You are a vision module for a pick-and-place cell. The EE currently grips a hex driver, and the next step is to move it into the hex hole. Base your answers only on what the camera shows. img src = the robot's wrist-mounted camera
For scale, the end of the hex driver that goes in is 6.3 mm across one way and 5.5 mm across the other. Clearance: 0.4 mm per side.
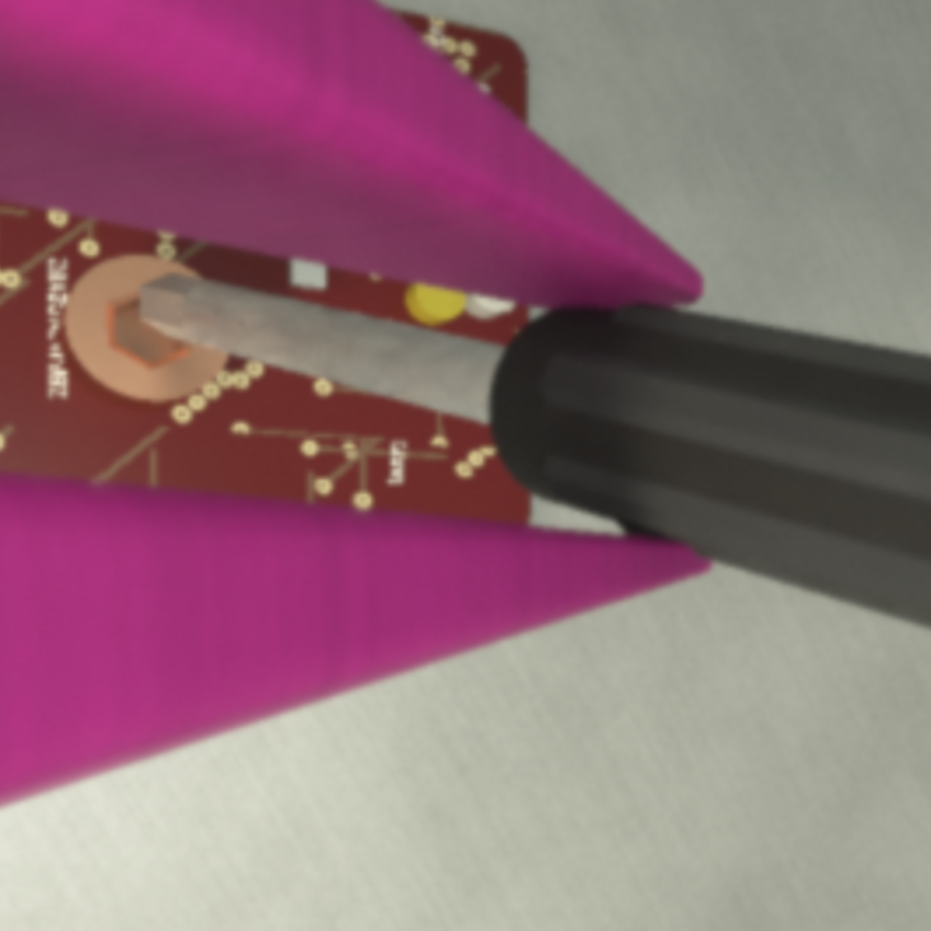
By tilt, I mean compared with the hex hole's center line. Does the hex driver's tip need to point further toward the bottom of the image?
Yes

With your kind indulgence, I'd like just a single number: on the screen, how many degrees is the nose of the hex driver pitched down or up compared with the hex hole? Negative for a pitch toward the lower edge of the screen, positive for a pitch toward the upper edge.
+14°

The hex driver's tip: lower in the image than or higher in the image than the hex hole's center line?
higher

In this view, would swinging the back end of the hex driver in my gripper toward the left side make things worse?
No

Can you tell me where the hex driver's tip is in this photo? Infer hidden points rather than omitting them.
[168, 303]

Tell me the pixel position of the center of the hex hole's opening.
[150, 327]

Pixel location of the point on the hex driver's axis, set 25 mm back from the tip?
[293, 334]

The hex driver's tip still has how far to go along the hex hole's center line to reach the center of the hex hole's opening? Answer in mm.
Can't tell exactly from nearly end-on: about 0 to 18 mm. A look from the side would settle it.

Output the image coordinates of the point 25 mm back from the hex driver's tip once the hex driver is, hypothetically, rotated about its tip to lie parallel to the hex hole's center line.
[211, 254]

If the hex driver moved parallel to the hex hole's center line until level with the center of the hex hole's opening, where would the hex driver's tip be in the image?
[158, 315]
